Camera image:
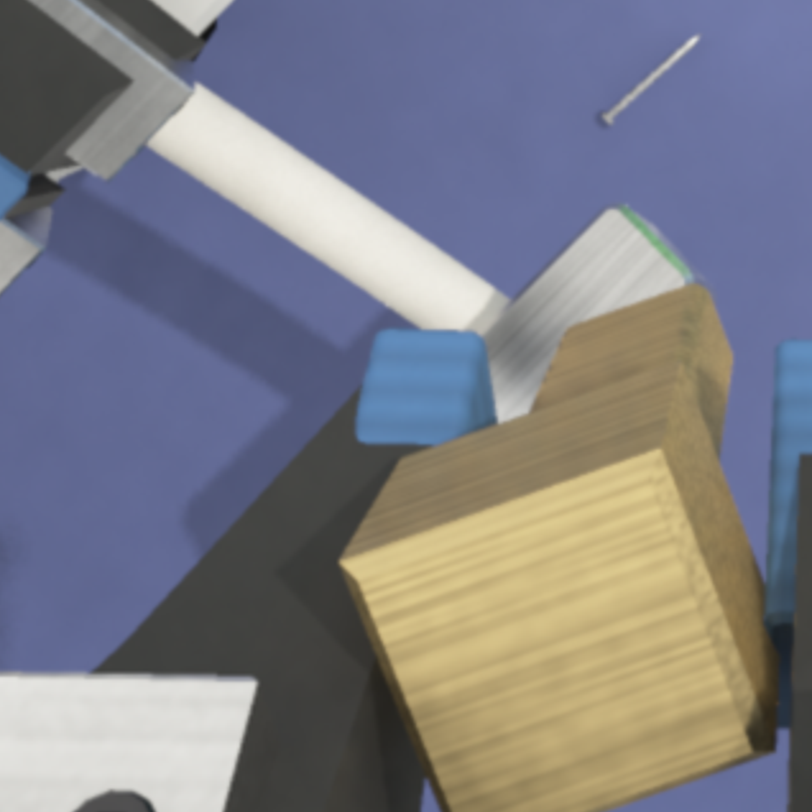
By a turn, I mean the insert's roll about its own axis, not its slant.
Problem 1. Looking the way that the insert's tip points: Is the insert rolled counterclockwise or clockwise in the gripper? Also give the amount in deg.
Counterclockwise, 21.5°

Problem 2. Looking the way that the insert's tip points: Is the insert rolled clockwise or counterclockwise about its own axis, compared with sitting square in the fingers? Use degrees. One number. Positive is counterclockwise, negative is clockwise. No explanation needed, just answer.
+21.5

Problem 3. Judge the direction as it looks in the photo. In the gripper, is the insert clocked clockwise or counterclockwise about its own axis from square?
Counterclockwise
